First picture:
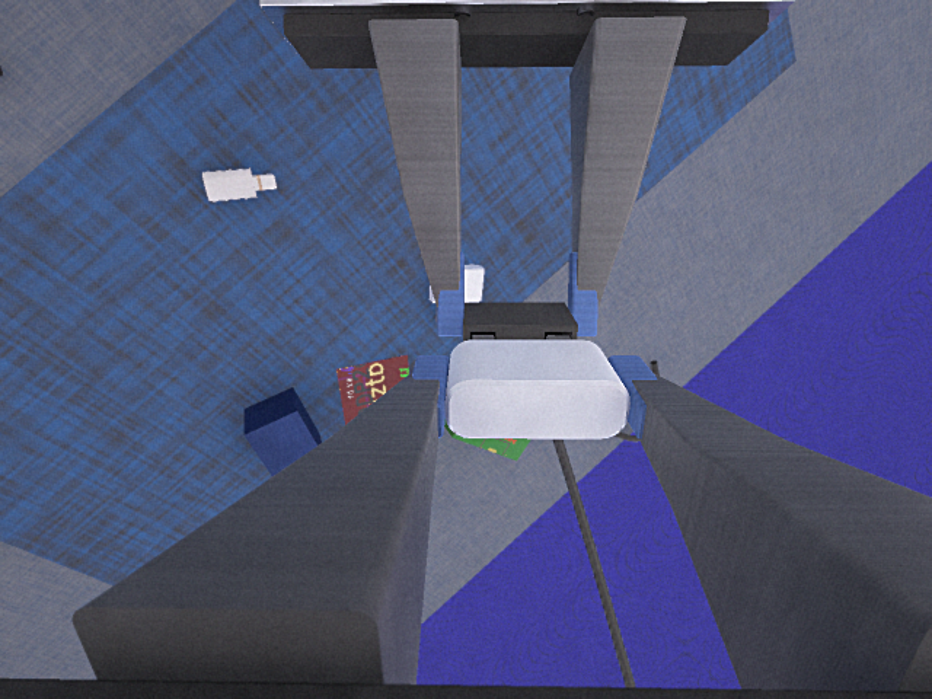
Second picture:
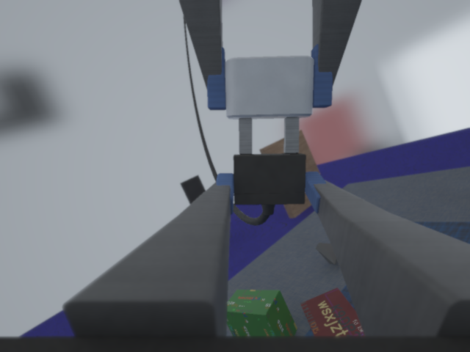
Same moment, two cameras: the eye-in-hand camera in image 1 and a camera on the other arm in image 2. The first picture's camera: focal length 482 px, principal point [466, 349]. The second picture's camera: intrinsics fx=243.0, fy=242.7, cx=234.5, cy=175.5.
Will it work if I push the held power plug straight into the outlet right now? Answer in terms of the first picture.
Yes. It's lined up and straight, so guide it straight in.
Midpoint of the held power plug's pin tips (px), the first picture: [520, 340]
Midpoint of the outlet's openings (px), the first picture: [520, 340]
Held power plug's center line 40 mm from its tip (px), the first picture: [535, 406]
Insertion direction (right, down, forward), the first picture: [0.02, -0.38, 0.93]
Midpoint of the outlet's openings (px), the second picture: [268, 154]
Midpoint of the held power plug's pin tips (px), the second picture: [268, 153]
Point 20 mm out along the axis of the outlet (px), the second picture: [268, 111]
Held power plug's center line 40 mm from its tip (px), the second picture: [268, 66]
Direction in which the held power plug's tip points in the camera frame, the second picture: [0.02, 0.99, 0.16]
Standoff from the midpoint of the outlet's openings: 0 mm
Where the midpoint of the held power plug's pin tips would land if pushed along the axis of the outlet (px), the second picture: [268, 154]
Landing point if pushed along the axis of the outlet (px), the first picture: [520, 340]
